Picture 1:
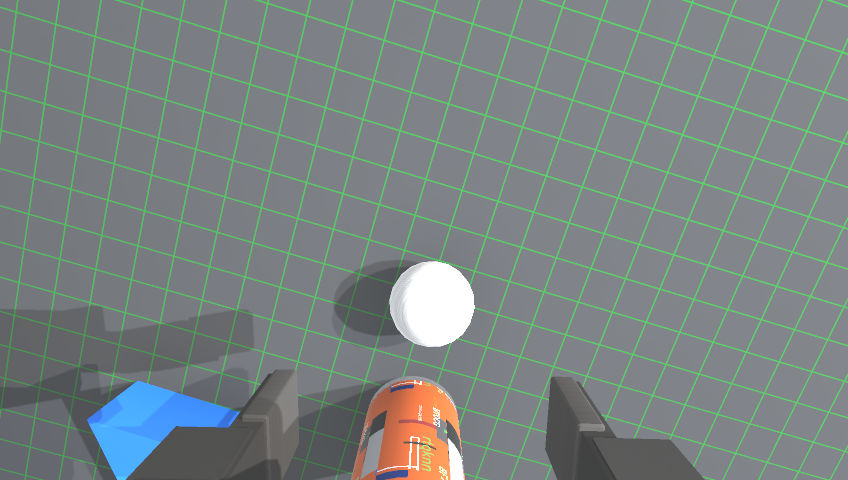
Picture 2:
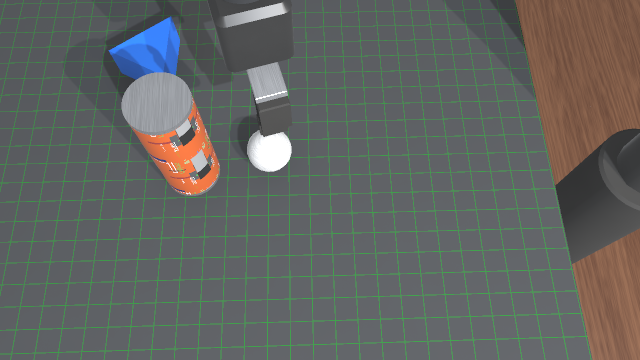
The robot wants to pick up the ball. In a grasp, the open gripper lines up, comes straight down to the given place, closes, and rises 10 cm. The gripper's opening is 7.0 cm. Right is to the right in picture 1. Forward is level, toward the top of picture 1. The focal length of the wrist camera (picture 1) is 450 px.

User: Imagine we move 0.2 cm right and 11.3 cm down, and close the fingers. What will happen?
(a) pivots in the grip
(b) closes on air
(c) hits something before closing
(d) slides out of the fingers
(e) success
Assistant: e

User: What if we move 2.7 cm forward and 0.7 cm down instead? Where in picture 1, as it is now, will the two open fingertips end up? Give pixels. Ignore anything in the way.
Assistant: [300, 308] and [545, 314]

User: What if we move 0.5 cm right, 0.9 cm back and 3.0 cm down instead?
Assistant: [337, 385] and [537, 390]

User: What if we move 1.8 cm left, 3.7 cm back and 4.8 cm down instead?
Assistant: [292, 426] and [466, 431]

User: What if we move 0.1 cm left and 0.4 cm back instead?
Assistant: [294, 420] and [542, 427]

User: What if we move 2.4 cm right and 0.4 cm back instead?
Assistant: [385, 421] and [633, 427]

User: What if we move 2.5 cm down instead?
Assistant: [319, 367] and [528, 372]

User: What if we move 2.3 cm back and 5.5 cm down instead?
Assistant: [339, 384] and [509, 389]

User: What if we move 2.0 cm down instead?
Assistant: [315, 374] and [531, 380]
